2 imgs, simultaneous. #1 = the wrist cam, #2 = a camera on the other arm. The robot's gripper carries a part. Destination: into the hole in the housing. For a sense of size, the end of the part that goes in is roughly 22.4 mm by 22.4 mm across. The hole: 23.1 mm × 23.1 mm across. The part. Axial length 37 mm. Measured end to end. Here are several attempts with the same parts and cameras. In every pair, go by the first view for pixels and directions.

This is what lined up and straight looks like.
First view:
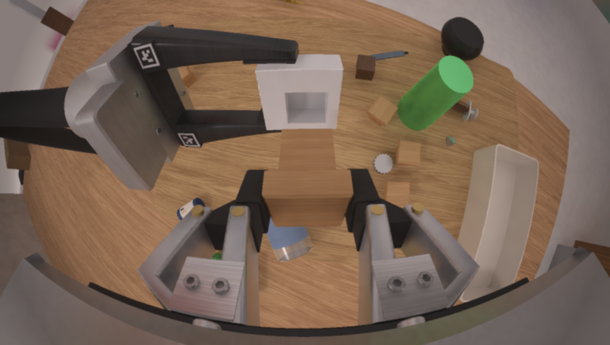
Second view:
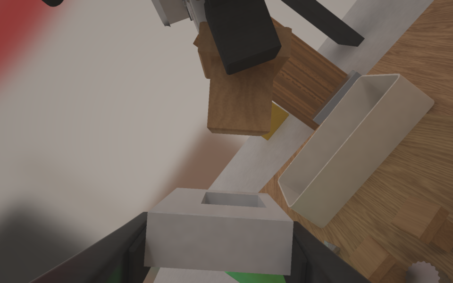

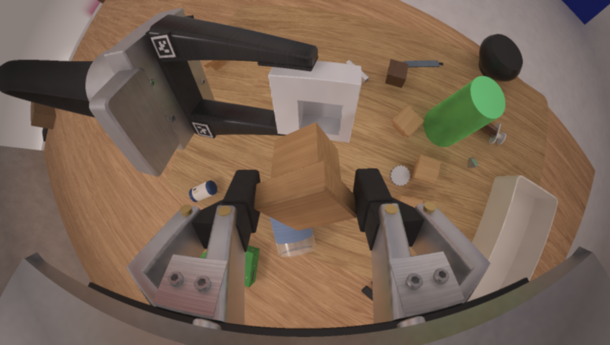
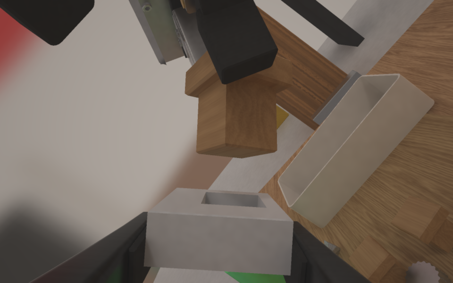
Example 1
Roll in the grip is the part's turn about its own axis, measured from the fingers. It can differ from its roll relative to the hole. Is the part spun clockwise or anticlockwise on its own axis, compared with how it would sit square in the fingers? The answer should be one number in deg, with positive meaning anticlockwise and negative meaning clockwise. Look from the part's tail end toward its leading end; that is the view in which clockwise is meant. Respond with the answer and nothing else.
31

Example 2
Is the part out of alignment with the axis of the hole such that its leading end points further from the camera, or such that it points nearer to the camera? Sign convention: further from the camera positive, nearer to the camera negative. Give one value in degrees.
4

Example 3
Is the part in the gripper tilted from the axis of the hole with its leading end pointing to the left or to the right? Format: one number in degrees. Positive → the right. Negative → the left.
-10
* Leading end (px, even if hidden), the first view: [307, 143]
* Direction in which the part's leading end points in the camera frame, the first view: [-0.01, -0.83, 0.56]
